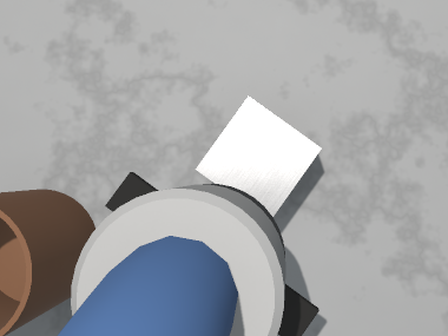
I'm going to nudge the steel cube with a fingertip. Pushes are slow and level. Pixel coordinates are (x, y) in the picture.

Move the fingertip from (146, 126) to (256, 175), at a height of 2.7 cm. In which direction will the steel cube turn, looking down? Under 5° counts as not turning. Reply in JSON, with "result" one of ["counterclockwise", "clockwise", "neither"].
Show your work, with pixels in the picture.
In the picture, it goes mostly right.
The center of mass is at (261, 159).
The push's line passes below the center of mass.
Pushing right, below the center of mass, turns it counterclockwise.
Answer: {"result": "counterclockwise"}
